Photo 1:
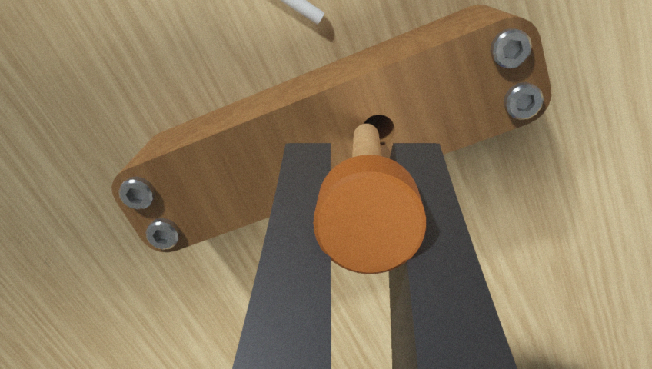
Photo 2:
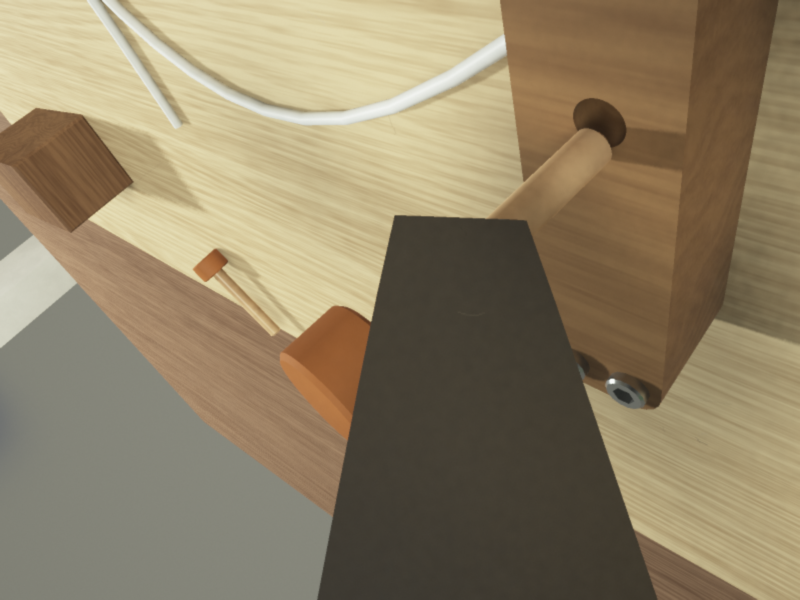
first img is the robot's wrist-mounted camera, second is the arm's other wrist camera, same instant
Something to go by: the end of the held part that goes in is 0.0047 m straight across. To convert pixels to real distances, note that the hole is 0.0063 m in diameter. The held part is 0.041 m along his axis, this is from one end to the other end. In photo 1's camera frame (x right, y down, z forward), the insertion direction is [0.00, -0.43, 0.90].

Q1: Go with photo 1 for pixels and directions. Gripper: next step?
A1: Tilt the held part's tail end 2 deg right and 6 deg away from the camera, pivoting on its tip. Shift the held part 2 mm right. Then push it straight in.
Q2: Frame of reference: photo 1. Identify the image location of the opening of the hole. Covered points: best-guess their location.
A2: (378, 130)
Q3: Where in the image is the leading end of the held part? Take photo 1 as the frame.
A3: (366, 135)
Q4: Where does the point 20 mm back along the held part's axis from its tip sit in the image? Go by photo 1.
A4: (367, 167)
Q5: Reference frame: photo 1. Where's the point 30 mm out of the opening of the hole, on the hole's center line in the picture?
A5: (398, 204)
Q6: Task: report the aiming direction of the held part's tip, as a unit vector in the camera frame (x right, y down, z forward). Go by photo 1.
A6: [0.06, -0.34, 0.94]
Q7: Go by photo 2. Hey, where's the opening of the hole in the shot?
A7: (599, 123)
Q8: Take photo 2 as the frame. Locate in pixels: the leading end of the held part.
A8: (597, 143)
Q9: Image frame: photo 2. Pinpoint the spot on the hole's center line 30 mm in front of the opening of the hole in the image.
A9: (432, 317)
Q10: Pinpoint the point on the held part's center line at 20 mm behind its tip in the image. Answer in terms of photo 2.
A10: (477, 258)
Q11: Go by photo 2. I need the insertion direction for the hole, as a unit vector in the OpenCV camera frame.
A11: [0.62, -0.68, 0.39]
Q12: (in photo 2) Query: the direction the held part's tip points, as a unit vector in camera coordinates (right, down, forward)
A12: [0.69, -0.65, 0.31]
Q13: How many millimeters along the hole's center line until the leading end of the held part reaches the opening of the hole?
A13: 0 mm
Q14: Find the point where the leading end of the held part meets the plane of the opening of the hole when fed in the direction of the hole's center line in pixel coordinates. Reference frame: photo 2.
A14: (598, 141)
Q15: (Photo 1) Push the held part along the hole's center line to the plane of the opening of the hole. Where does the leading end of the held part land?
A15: (366, 134)
